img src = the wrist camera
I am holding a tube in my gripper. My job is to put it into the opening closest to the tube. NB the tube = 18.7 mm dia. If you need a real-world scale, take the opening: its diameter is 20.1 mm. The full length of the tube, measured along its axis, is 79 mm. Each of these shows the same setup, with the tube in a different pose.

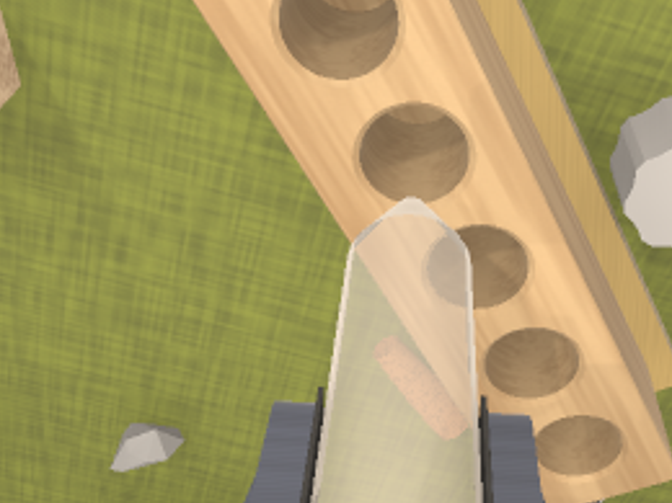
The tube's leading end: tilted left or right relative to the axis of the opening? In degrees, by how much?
0°
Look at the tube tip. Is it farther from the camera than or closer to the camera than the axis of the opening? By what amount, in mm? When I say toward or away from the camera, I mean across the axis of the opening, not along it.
0.0 mm
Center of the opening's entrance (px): (414, 159)
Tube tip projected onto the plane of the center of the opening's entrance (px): (414, 159)
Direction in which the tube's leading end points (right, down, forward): [0.07, -0.61, 0.79]
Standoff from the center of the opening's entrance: 17.2 mm

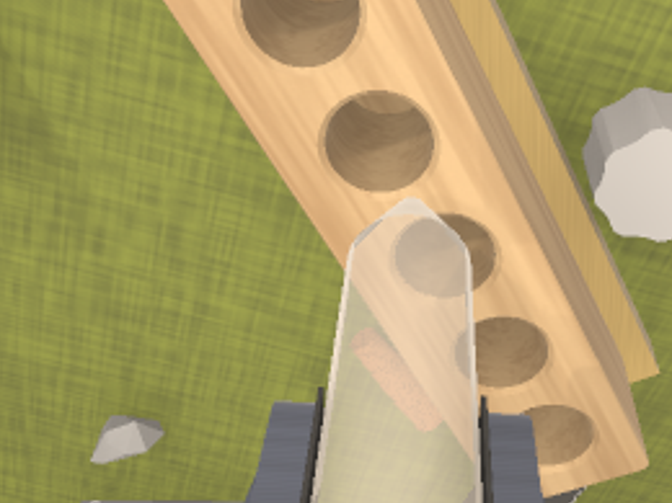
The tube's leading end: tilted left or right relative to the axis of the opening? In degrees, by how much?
0°
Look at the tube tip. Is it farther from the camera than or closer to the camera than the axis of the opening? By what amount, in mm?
Farther, 1.0 mm
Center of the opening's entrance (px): (378, 148)
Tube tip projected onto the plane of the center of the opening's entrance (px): (414, 155)
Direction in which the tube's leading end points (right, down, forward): [0.07, -0.61, 0.79]
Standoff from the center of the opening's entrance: 18.8 mm

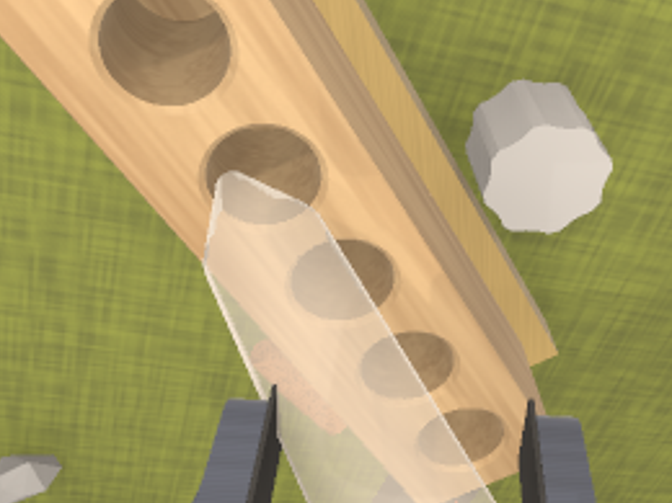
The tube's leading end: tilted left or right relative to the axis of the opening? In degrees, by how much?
Left, 18°
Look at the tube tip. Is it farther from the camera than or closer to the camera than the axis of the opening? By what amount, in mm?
Closer, 7.1 mm
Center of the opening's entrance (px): (264, 181)
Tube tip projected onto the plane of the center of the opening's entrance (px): (231, 144)
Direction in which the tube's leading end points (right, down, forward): [-0.40, -0.67, 0.62]
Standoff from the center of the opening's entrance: 12.1 mm

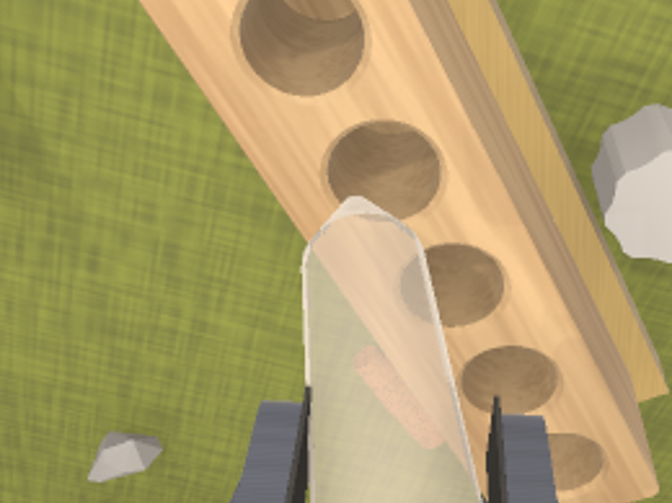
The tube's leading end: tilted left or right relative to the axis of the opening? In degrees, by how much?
Left, 8°
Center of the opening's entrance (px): (383, 177)
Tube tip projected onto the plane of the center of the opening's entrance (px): (360, 175)
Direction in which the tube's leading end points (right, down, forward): [-0.08, -0.61, 0.79]
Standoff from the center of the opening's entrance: 10.6 mm

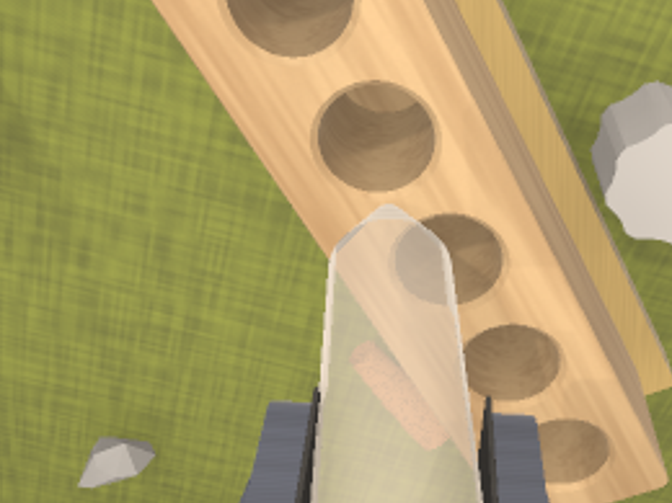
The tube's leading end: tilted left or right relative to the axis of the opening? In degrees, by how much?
Left, 3°
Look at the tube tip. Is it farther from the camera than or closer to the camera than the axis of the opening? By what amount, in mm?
Farther, 8.5 mm
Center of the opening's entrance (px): (375, 143)
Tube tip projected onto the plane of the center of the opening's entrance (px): (390, 189)
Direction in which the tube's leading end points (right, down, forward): [0.00, -0.59, 0.81]
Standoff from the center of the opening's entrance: 9.1 mm

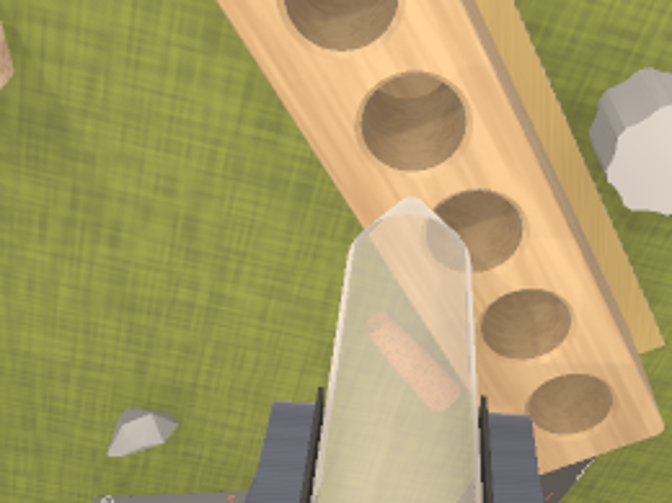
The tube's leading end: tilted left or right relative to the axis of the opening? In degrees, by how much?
Right, 3°
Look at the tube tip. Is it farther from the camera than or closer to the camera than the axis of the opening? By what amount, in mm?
Farther, 1.4 mm
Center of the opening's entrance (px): (413, 127)
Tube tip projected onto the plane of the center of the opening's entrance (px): (406, 134)
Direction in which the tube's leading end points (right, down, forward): [0.07, -0.61, 0.79]
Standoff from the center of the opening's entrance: 27.4 mm

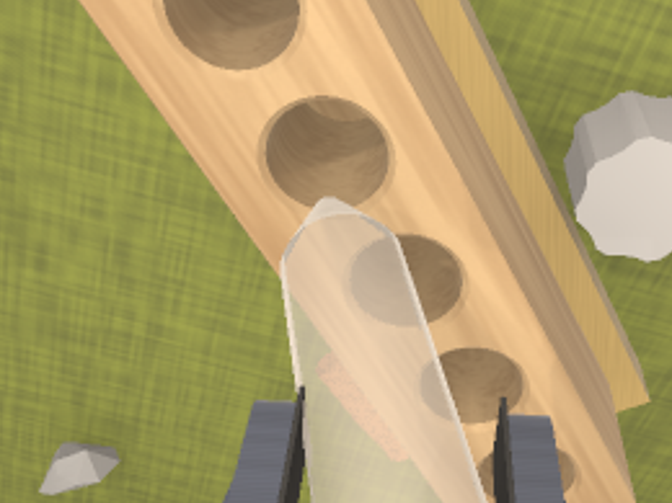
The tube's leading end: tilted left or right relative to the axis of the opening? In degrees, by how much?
Left, 13°
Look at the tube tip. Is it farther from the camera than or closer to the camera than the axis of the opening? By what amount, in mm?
Farther, 8.0 mm
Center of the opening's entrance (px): (326, 161)
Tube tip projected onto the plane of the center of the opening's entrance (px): (329, 205)
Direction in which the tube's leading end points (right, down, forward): [-0.16, -0.61, 0.78]
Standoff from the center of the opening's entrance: 1.2 mm

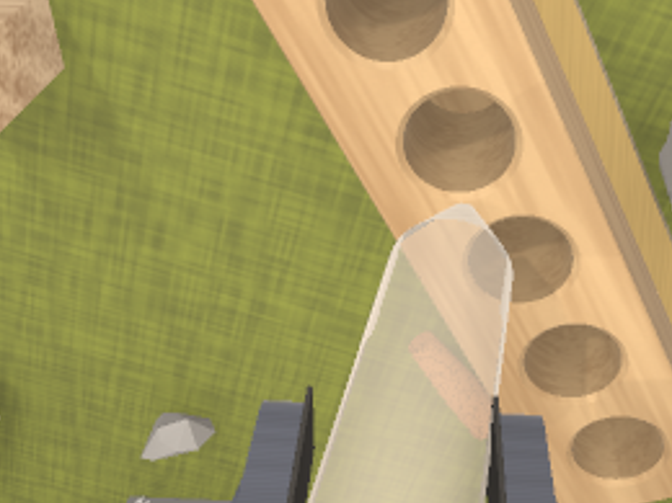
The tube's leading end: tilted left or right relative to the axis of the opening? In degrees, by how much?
Right, 5°
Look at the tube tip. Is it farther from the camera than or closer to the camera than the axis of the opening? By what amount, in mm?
Farther, 4.4 mm
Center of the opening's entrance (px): (458, 146)
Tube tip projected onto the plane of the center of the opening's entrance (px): (465, 169)
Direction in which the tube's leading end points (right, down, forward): [0.20, -0.59, 0.78]
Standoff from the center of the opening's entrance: 16.0 mm
